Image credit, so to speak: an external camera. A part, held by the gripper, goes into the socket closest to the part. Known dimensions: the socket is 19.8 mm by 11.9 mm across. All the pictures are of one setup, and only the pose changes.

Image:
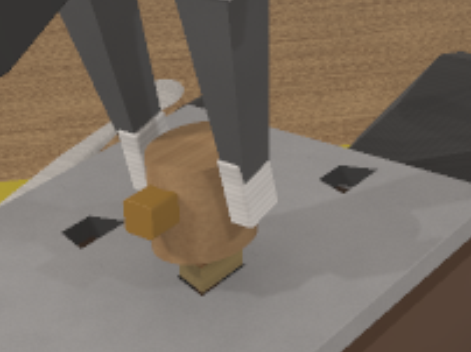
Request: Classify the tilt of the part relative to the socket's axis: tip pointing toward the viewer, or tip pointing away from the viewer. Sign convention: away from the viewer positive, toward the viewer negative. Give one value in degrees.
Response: 0.0

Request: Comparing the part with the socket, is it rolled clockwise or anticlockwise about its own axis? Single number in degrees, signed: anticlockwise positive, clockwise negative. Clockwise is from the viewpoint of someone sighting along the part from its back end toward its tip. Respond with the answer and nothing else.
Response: 0.0

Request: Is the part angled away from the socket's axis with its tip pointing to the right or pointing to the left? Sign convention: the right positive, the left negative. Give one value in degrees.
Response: 0.0

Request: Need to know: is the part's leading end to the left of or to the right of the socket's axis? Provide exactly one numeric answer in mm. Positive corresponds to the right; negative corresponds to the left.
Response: 0.0

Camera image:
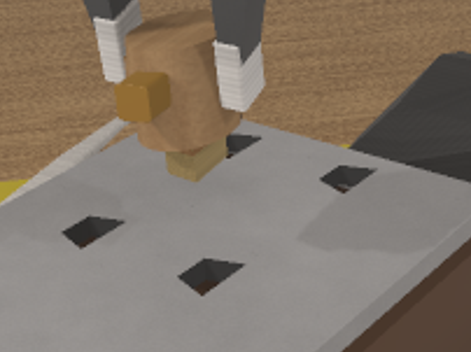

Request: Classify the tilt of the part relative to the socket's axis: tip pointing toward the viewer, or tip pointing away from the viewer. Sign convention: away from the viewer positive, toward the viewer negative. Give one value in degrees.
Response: -2.7

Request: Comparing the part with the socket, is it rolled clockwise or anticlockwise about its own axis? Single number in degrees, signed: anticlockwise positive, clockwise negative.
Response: 11.0

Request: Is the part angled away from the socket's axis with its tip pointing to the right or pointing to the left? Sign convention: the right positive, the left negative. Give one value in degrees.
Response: 3.0

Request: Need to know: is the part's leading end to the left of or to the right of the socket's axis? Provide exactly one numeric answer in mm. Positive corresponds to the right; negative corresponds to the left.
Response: -1.7

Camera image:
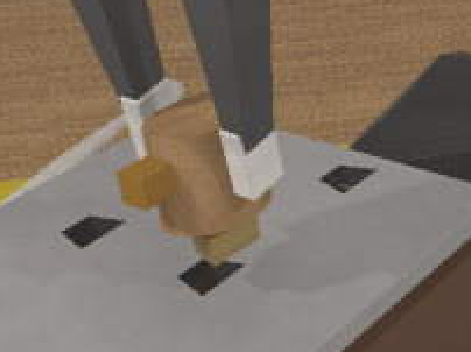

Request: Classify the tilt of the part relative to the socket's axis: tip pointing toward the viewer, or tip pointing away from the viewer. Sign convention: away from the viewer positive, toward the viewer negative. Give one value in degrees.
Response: -3.0

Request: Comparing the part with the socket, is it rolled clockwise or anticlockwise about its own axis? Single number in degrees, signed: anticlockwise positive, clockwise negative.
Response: -7.2

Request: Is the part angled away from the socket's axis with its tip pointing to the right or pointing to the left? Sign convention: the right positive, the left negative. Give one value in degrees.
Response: 6.6

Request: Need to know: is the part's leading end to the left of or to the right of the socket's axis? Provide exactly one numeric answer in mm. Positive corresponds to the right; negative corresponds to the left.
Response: 4.8

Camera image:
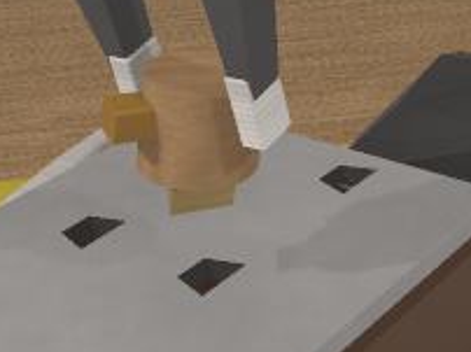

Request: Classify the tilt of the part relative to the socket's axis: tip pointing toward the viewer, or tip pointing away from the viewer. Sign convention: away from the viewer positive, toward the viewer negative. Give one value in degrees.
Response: 6.9

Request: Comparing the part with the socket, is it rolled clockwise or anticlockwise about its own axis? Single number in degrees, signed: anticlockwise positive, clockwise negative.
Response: -27.6

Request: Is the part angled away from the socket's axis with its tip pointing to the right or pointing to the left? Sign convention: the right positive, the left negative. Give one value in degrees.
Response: -8.2

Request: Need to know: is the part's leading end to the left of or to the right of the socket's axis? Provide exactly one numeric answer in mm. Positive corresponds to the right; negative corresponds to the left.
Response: -2.5
